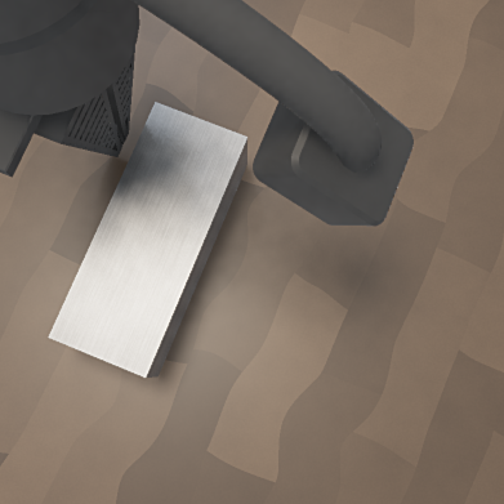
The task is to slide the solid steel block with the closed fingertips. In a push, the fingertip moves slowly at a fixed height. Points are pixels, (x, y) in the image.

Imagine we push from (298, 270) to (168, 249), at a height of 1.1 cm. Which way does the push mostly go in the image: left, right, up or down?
left

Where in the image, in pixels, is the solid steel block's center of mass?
(156, 243)

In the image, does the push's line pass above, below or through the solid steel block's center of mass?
Through it

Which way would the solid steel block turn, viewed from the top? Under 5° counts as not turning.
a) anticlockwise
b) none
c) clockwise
b
